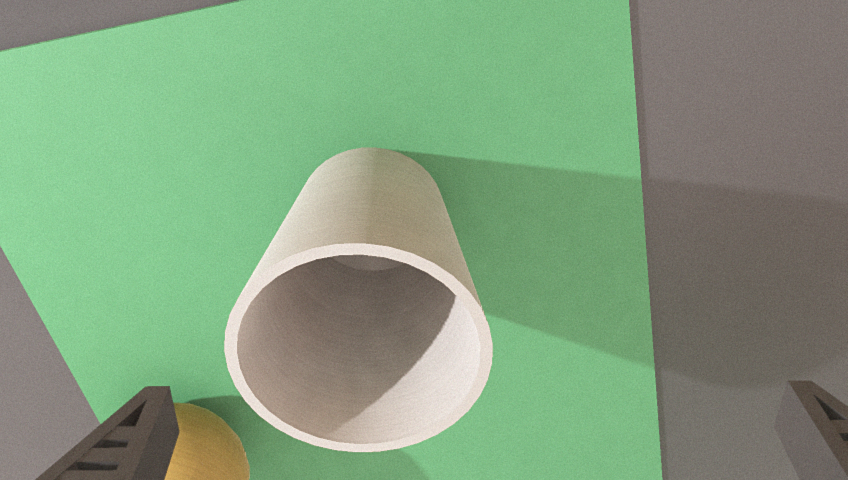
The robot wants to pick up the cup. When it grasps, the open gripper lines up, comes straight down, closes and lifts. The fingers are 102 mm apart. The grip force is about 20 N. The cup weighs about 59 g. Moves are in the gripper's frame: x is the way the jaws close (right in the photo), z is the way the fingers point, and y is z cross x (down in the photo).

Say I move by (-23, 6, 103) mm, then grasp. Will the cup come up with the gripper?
No

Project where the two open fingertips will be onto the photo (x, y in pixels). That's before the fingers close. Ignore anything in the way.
(188, 168) and (552, 165)

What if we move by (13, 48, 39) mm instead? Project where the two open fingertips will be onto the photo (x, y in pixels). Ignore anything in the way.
(300, 444) and (724, 440)

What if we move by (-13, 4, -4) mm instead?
(94, 447) and (707, 442)

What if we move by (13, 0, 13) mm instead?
(262, 360) and (823, 355)

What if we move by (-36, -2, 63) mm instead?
(85, 212) and (524, 209)

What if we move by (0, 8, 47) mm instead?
(233, 289) and (692, 286)
